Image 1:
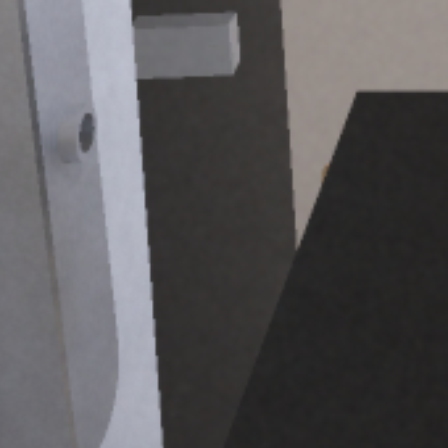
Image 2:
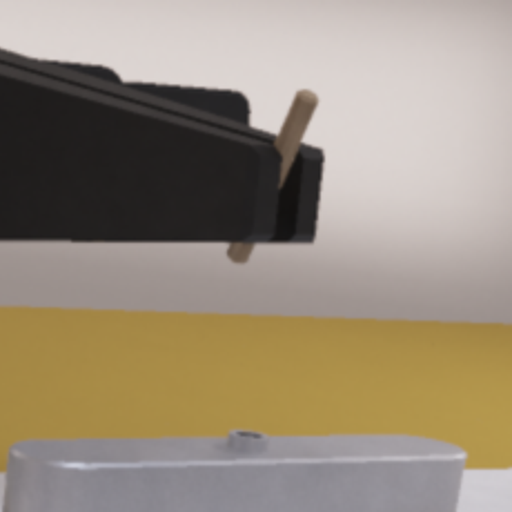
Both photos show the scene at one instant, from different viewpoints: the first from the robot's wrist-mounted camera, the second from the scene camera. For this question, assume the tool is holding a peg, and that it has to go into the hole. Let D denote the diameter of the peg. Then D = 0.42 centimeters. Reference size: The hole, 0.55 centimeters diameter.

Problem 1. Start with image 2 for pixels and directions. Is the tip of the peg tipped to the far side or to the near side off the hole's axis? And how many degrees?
25 degrees to the far side

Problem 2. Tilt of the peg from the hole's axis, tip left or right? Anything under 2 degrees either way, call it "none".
Left

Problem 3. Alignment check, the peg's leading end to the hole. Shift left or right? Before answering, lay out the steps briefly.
Tip at (235, 259), hole at (249, 434)
Gap along the axis ≈ 33.6 mm
Pushed straight in, it lands at (211, 437)
Its miss has a component of 37.0 px left
Scale that way ≈ 5.25 px/mm
Offset = 37.0 / 5.25 = 7.0 mm
Answer: Right

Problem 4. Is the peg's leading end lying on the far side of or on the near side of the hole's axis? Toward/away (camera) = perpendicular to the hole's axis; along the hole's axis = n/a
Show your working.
Image 2: tip at (235, 259), hole at (249, 434)
Image 1: tip at (325, 180), hole at (86, 132)
Let g be the gap along the axis, d the offset away from image 2's camera, and s the offset to the right in image 2
s ≈ -7.0 mm
In image 2 it looks 31.4 mm out along the axis: 0.98 g + 0.19 d = 31.4
In image 1 it looks 33.7 mm out along the axis: 0.94 g - 0.35 d + 0.07 s = 33.7
Solving: g = 33.5 mm, d = -7.6 mm
Answer: Near side

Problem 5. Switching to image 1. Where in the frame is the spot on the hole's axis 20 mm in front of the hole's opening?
(226, 126)

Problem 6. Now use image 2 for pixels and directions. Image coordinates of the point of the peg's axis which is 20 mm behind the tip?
(276, 166)

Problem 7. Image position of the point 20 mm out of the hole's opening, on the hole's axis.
(264, 332)

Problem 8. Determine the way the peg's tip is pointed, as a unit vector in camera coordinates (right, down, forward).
[-0.32, 0.71, 0.63]

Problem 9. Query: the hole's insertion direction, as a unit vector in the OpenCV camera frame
[-0.12, 0.96, 0.26]

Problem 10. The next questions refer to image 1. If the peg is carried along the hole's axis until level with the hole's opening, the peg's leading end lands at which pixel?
(99, 191)

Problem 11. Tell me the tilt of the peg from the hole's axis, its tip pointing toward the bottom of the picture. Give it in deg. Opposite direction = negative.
10

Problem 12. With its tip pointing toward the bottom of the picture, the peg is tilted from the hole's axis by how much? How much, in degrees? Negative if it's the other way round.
10

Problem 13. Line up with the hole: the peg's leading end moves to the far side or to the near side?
Near side

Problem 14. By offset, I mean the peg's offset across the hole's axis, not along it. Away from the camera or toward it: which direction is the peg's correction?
Toward the camera.

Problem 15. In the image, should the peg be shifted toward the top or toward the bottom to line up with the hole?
Toward the top
